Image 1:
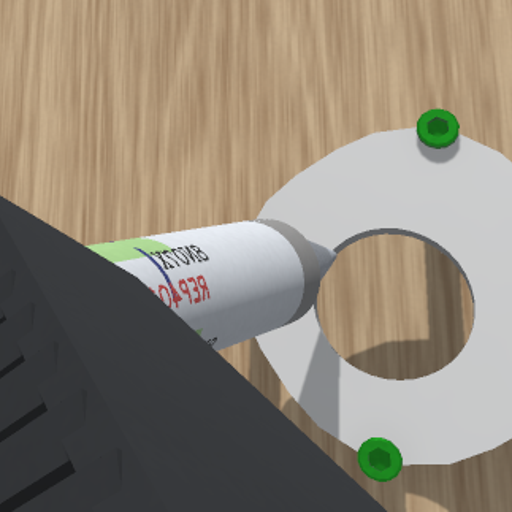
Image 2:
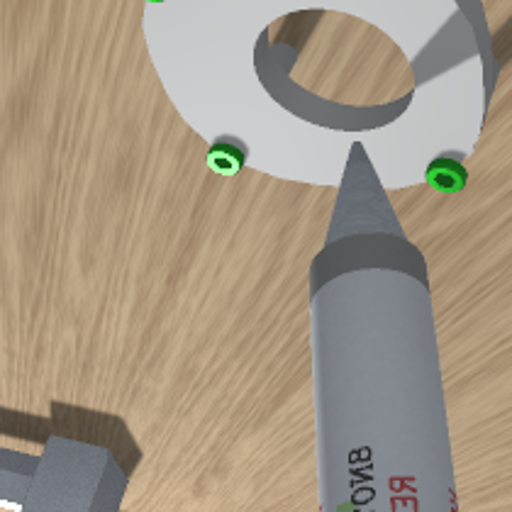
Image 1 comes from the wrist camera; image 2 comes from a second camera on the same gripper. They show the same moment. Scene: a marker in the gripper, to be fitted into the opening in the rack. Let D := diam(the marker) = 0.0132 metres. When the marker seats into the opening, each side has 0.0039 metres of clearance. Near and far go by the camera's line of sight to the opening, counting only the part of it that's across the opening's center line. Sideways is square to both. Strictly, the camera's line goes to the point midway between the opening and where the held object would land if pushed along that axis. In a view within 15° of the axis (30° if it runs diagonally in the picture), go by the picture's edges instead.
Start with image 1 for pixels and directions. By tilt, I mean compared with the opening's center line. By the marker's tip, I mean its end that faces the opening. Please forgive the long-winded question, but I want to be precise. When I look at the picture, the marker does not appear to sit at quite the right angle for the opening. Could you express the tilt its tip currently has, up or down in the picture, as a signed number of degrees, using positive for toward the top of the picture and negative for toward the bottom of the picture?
+12°

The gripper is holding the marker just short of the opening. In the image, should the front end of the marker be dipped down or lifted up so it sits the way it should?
down

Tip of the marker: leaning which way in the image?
Right

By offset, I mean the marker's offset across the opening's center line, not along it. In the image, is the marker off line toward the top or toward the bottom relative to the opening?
Toward the top

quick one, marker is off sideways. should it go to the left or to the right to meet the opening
to the right

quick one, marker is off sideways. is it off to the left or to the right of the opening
to the left

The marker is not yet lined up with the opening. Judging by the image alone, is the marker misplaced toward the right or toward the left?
Toward the left
